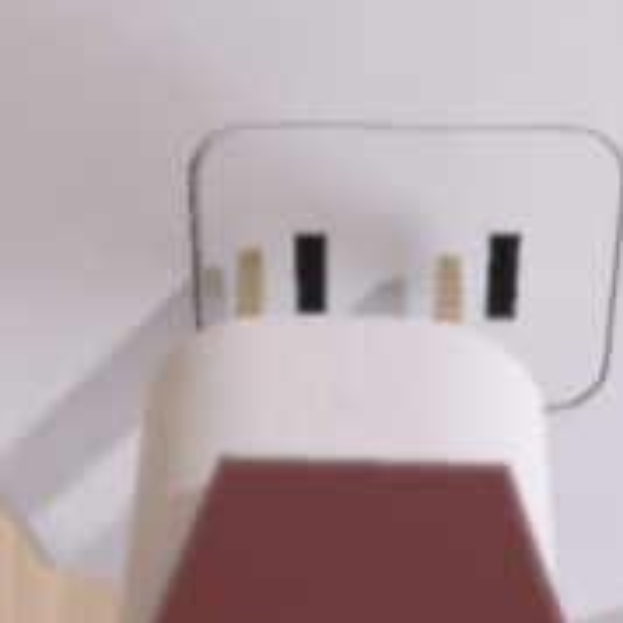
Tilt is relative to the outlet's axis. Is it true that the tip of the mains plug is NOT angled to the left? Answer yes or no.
yes

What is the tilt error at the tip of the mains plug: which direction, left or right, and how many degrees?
Right, 2°

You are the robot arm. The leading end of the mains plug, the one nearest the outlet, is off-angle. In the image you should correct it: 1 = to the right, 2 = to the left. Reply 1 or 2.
2

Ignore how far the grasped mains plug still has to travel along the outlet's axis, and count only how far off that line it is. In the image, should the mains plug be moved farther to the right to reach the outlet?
Yes

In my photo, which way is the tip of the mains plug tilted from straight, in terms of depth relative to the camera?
Toward the camera

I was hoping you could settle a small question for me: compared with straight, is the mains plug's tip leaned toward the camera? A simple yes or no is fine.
Yes

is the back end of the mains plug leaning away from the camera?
yes
